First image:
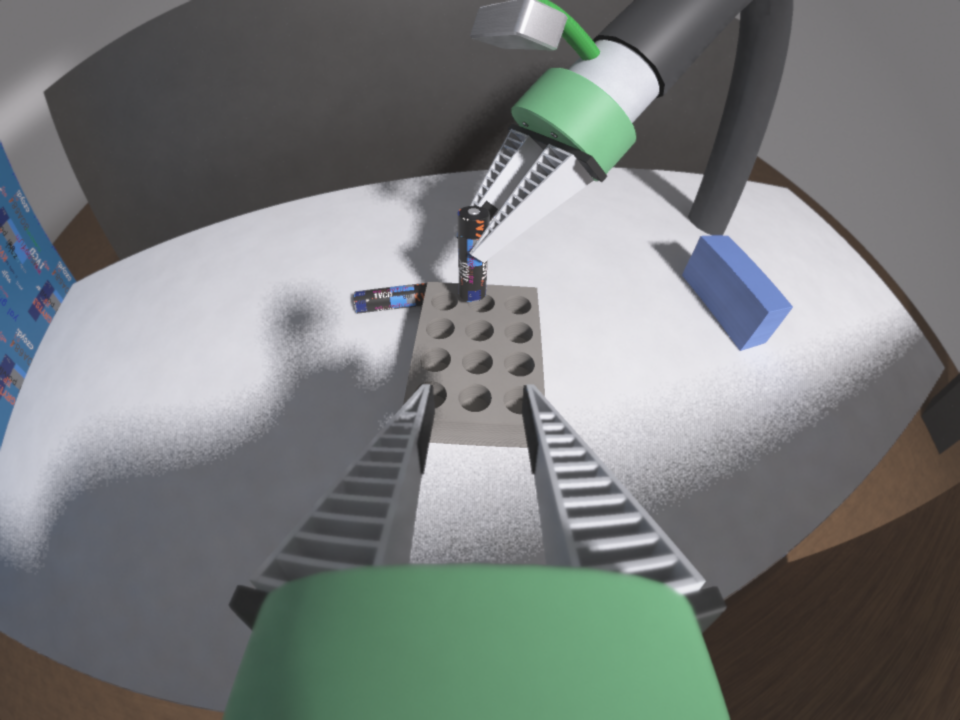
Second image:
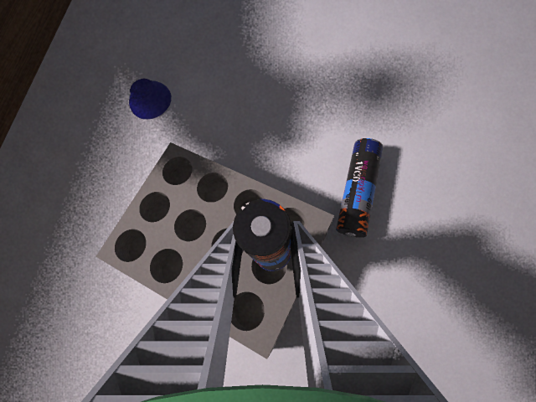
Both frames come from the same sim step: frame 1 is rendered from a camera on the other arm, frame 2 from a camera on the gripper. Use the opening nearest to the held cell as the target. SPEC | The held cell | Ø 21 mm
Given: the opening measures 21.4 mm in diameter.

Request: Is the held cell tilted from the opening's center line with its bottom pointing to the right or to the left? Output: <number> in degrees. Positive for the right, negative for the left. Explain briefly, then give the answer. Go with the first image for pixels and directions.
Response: Bottom at (472, 293)
50 mm back along its center line: (473, 238)
If it were straight, that would be at (473, 239)
The difference has a component of 0.0 px to the left
At about 1.48 px/mm, that's 0.0 / 1.48 = 0.0 mm
Its tail end leans asin(0.0 / 50) = 0° that way
Answer: 0
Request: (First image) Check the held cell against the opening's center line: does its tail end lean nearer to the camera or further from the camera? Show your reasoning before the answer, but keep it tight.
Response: If it were straight, the held cell would be seen about 47° from end-on
It's seen about 49° from end-on
Its tail end leans 49 - 47 = 2° further from the camera, so its bottom points nearer to the camera
Answer: Further
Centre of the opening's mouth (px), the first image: (481, 302)
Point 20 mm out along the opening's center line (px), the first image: (482, 283)
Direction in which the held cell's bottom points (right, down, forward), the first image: [-0.02, 0.63, 0.78]
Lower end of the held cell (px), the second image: (272, 252)
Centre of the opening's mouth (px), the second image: (269, 265)
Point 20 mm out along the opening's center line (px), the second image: (265, 261)
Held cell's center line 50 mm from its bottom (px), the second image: (265, 236)
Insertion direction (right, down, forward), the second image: [0.11, 0.31, 0.94]
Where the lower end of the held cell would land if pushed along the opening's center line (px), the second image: (274, 255)
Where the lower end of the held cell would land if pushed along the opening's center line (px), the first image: (472, 302)
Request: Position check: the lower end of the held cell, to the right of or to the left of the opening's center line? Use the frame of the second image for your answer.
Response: Right
